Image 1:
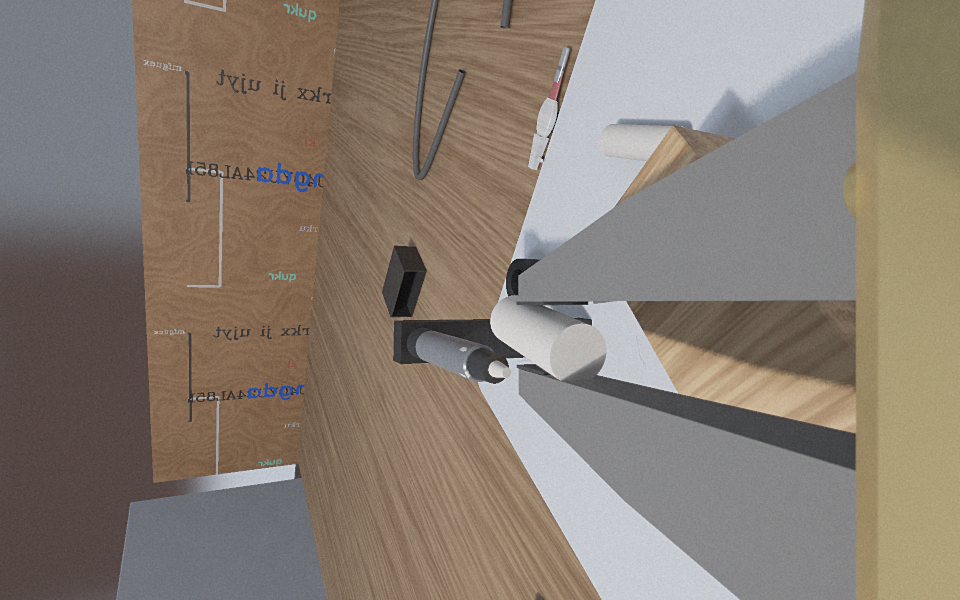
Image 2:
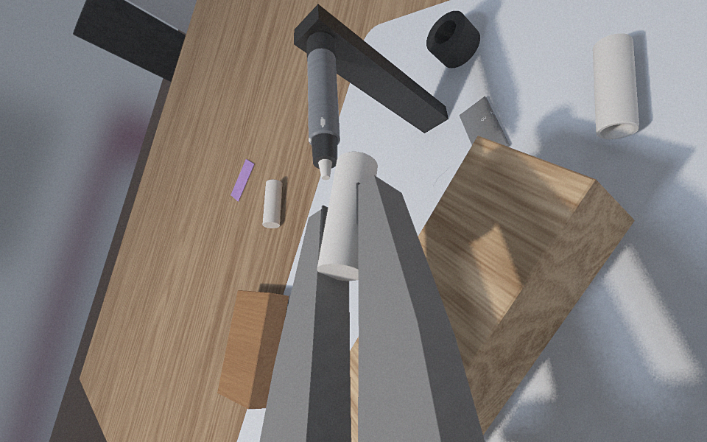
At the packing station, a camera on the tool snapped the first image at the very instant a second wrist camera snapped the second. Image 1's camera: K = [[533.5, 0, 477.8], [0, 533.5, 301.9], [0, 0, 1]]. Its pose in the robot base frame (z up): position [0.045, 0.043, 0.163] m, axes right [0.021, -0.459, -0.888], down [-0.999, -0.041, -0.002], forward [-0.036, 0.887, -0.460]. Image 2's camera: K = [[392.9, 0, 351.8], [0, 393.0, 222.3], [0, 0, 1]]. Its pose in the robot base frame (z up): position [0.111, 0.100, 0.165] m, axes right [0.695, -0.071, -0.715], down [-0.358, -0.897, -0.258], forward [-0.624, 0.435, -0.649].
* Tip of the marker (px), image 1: [506, 372]
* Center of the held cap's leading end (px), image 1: [512, 319]
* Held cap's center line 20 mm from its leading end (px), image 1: [541, 334]
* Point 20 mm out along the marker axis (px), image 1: [545, 386]
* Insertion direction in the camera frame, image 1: [-0.46, -0.06, 0.89]
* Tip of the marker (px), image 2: [325, 177]
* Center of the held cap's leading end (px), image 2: [357, 163]
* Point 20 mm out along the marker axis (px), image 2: [327, 226]
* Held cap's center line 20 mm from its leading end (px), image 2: [349, 214]
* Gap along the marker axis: 2.0 mm
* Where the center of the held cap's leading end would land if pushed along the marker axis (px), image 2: [357, 158]
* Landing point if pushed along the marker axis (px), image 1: [509, 318]

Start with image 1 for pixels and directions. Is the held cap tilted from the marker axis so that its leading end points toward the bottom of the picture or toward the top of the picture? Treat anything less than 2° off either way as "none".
Up

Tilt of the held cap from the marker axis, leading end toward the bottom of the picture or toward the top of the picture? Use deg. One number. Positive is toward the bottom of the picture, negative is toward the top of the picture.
-8

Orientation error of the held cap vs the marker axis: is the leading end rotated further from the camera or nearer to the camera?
Further

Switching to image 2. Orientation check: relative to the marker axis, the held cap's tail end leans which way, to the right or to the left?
Left

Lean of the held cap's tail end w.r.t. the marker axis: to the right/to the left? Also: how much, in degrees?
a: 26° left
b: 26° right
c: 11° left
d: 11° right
c
